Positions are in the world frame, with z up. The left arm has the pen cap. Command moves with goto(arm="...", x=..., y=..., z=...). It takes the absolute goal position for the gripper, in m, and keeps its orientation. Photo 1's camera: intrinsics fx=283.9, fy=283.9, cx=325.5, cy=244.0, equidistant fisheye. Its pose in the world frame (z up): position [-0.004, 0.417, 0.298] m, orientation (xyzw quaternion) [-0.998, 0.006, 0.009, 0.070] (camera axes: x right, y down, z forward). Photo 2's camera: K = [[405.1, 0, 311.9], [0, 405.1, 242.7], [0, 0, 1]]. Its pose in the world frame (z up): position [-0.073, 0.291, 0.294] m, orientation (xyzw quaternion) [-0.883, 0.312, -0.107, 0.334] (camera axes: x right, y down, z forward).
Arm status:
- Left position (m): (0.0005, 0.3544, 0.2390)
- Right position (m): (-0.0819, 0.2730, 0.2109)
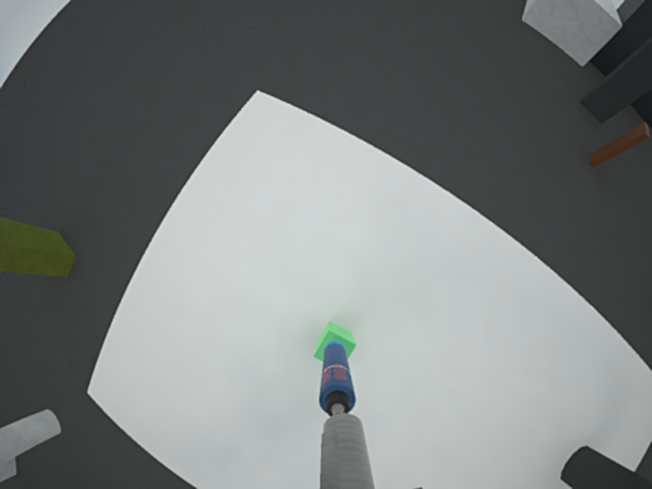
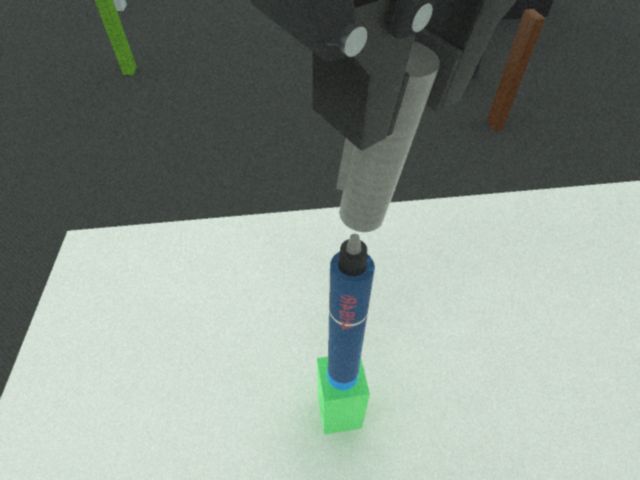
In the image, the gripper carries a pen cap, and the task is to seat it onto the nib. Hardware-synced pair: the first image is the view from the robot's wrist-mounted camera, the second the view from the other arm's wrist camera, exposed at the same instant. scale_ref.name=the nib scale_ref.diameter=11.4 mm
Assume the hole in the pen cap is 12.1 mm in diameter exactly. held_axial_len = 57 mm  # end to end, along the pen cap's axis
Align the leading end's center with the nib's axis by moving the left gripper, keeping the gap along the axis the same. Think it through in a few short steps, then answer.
Now at (0.0005, 0.3544, 0.2390)
Move by (-0.0016, 0.0006, 0.0000)
x: 0.0005 - 0.0016 = -0.0011
y: 0.3544 + 0.0006 = 0.3550
z: 0.2390 + 0.0000 = 0.2390
Answer: goto(arm="left", x=-0.0011, y=0.3550, z=0.2390)
